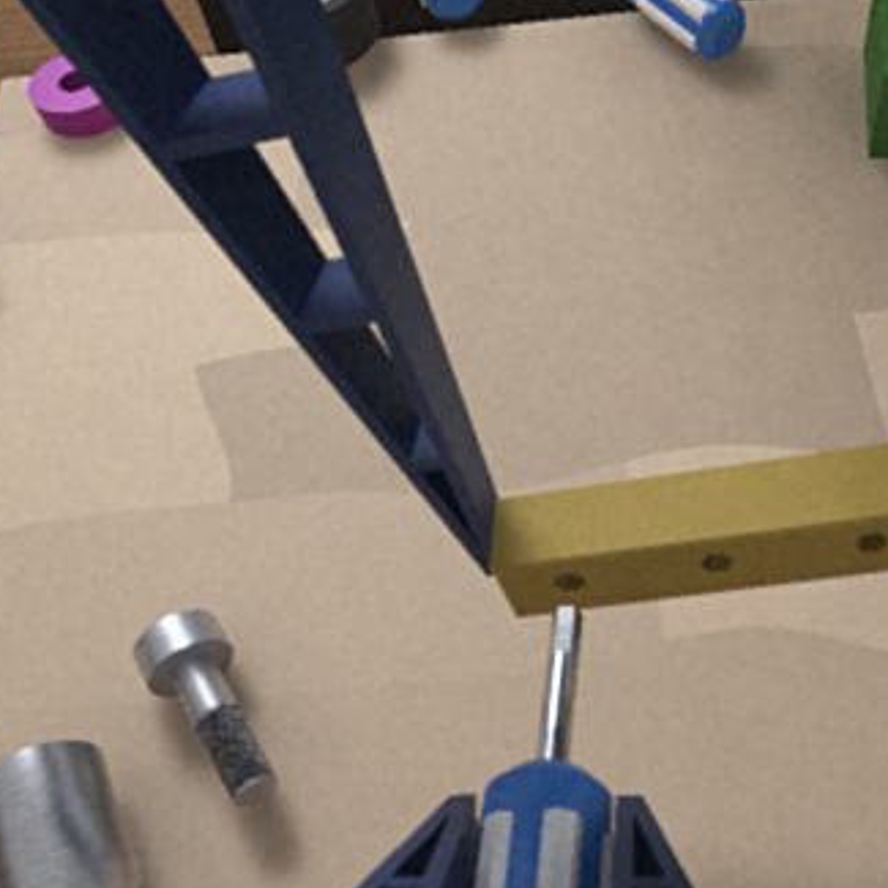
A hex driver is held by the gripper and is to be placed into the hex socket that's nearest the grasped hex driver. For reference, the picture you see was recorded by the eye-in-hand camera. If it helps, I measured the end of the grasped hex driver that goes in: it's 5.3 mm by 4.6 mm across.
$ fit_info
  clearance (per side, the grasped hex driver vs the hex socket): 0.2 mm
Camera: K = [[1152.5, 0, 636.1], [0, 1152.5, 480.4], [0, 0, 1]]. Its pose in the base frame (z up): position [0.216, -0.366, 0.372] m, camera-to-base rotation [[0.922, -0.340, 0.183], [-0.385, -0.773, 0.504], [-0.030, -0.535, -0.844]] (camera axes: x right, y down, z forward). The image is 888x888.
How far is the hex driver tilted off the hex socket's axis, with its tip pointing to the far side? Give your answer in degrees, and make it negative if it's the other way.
4.9

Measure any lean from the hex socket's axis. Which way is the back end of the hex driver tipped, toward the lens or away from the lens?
Toward the lens

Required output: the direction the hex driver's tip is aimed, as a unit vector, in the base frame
[0.40, 0.89, -0.22]

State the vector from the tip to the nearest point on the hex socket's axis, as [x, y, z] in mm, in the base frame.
[0.0, 0.0, 0.1]

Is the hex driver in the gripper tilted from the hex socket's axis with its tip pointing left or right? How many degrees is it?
Right, 2.5 degrees

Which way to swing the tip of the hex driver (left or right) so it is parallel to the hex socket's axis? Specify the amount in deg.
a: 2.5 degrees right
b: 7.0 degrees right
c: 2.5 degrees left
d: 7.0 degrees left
c

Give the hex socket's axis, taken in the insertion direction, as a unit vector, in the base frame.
[0.38, 0.92, -0.14]

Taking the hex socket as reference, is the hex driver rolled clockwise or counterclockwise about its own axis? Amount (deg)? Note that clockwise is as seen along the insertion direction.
Unclear from this view: probably between 41.0 degrees clockwise and 5.0 degrees clockwise. A closer look or another angle would help.

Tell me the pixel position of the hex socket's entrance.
[569, 582]

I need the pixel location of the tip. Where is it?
[567, 613]

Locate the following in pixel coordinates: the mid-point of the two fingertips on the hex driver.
[546, 824]

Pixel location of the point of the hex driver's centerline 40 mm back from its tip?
[545, 829]

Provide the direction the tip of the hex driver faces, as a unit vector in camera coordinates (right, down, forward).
[0.04, -0.70, 0.71]

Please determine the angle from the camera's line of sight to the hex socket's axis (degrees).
54.9 degrees

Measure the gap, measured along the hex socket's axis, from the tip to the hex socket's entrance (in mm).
6.5 mm

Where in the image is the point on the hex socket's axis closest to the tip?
[568, 613]

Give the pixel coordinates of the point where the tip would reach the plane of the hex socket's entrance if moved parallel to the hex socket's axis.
[569, 582]

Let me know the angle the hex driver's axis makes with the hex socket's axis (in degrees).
5.5 degrees
